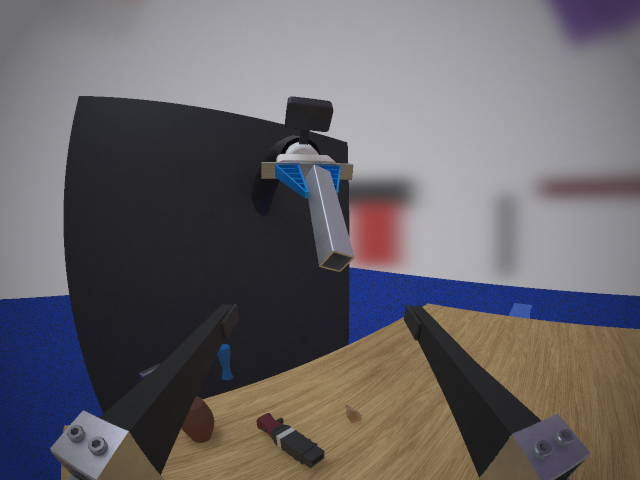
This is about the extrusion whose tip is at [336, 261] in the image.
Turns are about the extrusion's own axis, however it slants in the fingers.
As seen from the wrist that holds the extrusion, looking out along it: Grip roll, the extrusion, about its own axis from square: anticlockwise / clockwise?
Anticlockwise

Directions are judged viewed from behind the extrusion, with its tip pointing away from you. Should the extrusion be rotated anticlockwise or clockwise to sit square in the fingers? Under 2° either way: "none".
Clockwise
